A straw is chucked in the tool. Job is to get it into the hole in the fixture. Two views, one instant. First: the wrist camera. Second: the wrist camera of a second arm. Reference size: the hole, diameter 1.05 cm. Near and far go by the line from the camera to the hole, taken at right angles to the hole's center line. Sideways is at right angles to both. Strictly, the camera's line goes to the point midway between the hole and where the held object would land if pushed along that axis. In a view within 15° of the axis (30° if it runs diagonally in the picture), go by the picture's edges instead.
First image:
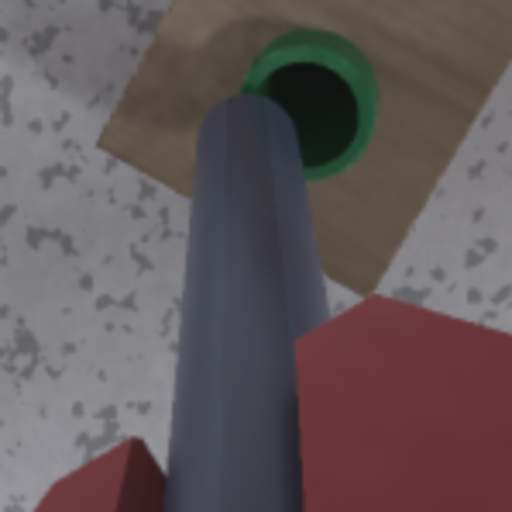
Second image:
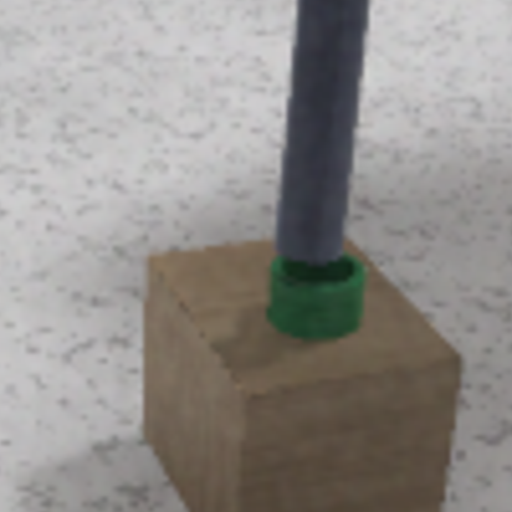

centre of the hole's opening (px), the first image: (304, 115)
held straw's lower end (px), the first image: (247, 143)
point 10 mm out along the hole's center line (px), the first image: (294, 143)
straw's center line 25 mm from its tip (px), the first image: (250, 213)
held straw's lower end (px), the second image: (307, 250)
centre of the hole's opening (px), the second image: (318, 266)
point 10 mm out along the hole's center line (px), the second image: (323, 201)
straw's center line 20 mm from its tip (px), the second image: (323, 107)
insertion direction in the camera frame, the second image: [-0.04, 0.90, 0.43]
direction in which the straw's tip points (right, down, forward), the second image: [-0.08, 0.95, 0.30]
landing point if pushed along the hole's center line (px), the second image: (305, 282)
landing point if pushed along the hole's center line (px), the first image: (253, 130)
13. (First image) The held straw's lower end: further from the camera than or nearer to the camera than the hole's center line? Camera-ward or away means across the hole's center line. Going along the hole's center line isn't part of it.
further
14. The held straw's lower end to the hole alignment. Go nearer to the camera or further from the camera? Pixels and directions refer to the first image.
nearer
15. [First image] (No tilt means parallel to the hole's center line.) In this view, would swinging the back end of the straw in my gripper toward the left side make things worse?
No
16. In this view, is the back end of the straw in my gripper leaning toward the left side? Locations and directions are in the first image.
No
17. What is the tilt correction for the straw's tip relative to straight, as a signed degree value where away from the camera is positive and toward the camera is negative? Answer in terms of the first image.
-6°
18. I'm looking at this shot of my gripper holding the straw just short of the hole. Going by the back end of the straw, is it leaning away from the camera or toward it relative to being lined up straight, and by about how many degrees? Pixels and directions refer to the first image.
Toward the camera, 6°
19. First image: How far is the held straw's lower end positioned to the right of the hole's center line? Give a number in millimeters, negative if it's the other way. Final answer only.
-4.0
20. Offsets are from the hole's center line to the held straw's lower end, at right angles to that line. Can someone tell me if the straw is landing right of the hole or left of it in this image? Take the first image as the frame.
It's landing left of it.
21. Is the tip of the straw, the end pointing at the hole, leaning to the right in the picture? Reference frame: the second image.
No
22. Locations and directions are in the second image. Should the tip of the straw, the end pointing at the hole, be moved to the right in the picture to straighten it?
Yes
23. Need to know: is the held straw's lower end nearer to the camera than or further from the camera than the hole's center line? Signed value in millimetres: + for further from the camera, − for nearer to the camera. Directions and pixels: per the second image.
-5.0
